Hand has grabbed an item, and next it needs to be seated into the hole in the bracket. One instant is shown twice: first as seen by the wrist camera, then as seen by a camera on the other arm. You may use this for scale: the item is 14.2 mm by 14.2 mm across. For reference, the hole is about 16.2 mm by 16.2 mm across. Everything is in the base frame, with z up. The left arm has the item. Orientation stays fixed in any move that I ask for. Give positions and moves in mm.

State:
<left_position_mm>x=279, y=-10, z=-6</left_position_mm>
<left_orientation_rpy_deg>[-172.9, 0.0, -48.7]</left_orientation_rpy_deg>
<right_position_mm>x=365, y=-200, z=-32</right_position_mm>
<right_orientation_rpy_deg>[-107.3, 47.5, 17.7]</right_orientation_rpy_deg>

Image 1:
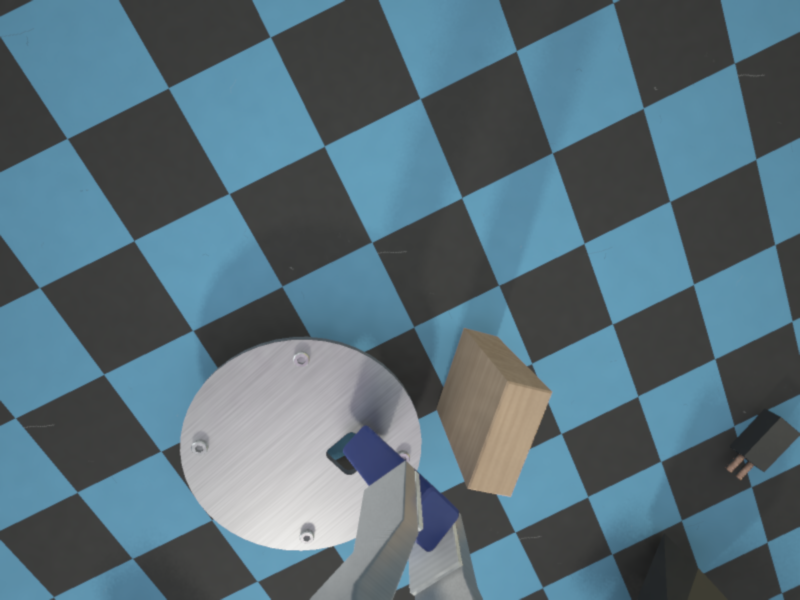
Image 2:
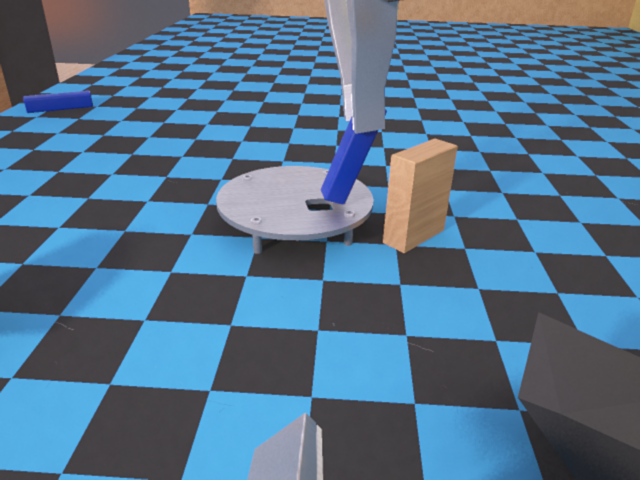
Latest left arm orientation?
[-172.9, 0.0, -48.7]
